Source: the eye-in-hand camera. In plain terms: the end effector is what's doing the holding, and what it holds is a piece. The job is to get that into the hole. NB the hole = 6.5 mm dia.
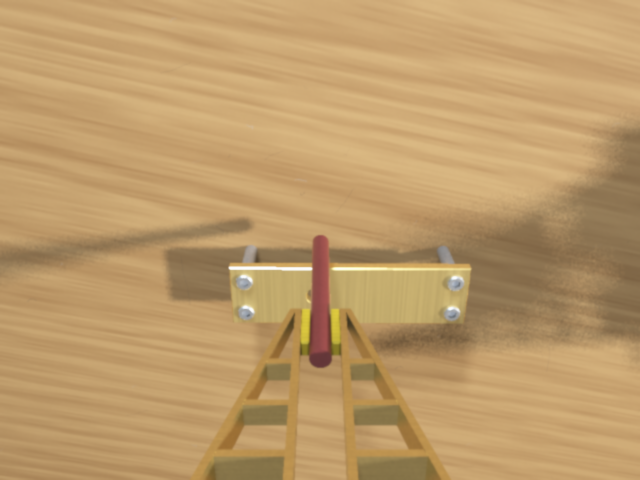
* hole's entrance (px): [314, 296]
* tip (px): [320, 242]
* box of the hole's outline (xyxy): [306, 289, 323, 303]
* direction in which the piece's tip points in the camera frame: [0.00, -0.45, 0.89]
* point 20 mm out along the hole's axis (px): [314, 326]
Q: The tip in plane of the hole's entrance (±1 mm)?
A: yes
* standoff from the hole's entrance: 0.2 mm
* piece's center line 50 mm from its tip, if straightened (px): [320, 320]
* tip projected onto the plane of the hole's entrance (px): [320, 242]
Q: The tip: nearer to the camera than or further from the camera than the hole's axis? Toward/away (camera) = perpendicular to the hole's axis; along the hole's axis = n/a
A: nearer
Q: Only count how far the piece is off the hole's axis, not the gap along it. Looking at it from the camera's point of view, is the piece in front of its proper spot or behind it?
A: front
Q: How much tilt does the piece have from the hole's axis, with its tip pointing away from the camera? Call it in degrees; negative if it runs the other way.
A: 0
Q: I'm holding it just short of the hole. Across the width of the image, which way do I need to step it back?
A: To the left.
